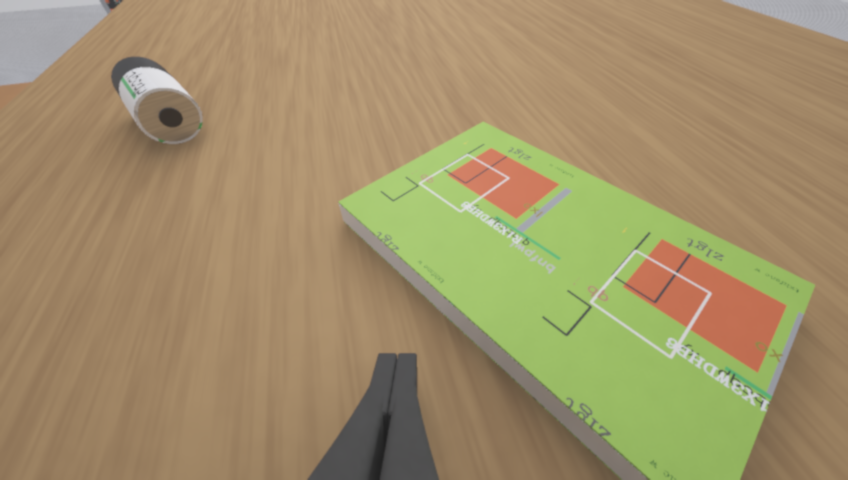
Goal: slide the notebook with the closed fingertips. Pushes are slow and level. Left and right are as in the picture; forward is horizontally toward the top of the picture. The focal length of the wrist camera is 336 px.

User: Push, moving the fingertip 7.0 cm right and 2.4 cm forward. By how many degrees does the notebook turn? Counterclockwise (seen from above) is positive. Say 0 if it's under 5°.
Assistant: 26
